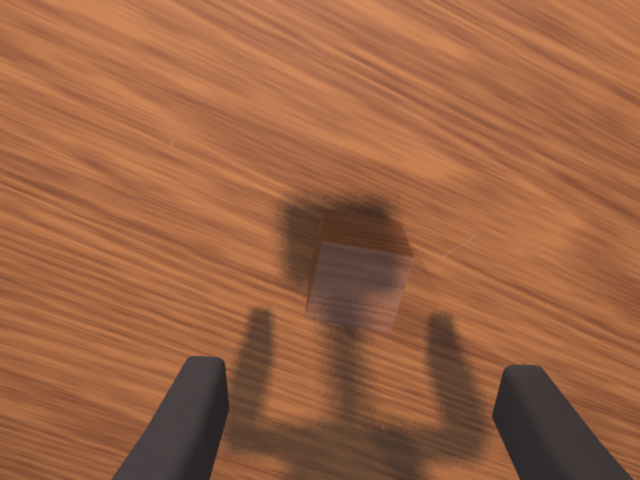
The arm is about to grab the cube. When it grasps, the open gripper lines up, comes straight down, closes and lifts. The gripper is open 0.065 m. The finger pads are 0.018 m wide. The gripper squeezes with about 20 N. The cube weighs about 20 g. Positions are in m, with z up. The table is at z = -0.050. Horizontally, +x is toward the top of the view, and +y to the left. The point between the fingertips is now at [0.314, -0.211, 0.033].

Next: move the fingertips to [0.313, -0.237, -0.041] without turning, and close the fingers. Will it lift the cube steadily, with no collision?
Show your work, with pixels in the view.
Open fingertips: [333, 253] and [496, 257]
Their height above the table: 0.009 m
Way in: a finger hits the cube at [328, 303].
Answer: No

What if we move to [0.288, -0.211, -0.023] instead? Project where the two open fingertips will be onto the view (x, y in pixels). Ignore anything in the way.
[264, 332] and [433, 336]

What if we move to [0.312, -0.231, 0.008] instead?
[315, 329] and [535, 335]

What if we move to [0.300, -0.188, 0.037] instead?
[136, 437] and [398, 444]

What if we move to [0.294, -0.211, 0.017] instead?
[245, 398] and [465, 404]

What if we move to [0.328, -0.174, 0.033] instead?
[62, 337] and [346, 344]
